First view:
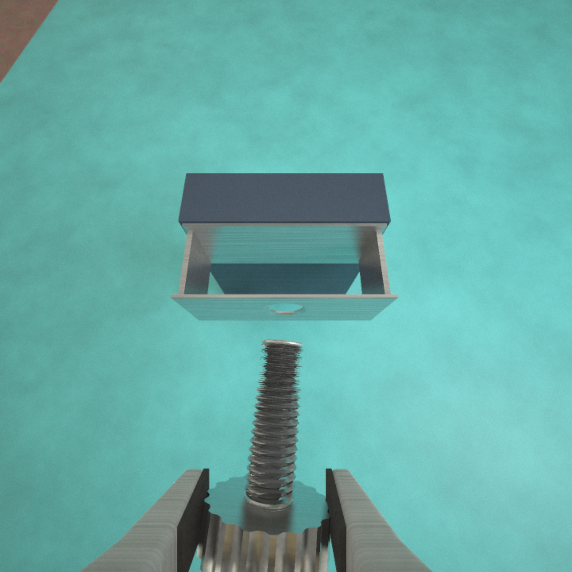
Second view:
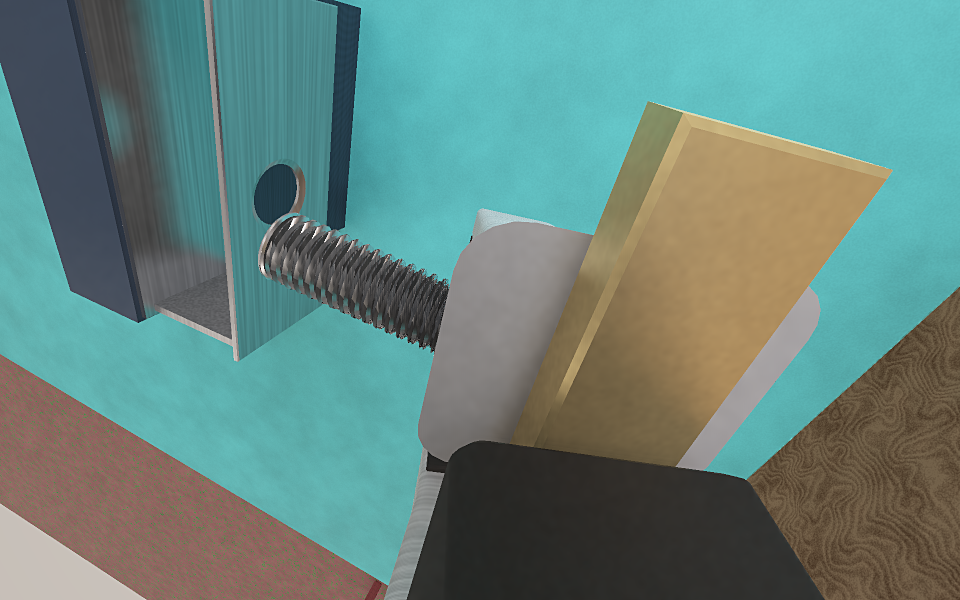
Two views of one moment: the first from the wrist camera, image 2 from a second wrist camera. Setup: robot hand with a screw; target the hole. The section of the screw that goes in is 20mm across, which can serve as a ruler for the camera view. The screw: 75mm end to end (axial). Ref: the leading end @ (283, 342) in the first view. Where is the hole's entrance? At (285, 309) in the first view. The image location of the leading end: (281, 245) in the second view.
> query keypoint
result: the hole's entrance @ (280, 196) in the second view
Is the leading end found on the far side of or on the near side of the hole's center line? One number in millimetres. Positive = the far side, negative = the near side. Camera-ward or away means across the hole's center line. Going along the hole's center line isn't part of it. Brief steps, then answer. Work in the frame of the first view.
The first view: leading end at (283, 342), hole at (285, 309)
The second view: leading end at (281, 245), hole at (280, 196)
Let g be the gap along the axis, d the offset away from the first view's camera, and s the offset to the right in the first view
s ≈ -0.9 mm
In the first view it looks 14.5 mm out along the axis: 0.96 g + 0.28 d = 14.5
In the second view it looks 12.2 mm across the axis (down is positive): -0.45 d - 0.89 s = 12.2
Solving: g = 22.5 mm, d = -25.3 mm
Final answer: -25.3

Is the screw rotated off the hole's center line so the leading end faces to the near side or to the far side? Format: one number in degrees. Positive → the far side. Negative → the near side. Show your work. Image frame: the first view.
If it were straight, the screw would be seen about 81° from end-on
It's seen about 85° from end-on
Its tail end leans 85 - 81 = 4° to the far side, so its leading end points to the near side
Final answer: -4
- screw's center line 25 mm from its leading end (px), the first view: (277, 402)
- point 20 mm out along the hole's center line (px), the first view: (285, 345)
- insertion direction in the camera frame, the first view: [0.00, -0.93, 0.36]
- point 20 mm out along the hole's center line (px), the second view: (333, 215)
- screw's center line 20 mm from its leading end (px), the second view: (348, 274)
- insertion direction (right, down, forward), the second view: [-0.92, -0.36, 0.17]
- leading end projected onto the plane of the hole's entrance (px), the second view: (214, 218)
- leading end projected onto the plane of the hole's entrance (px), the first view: (283, 295)

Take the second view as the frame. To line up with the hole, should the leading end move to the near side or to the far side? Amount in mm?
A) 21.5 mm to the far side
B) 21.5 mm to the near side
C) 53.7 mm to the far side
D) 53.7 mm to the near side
A

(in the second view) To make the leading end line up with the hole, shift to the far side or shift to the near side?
far side
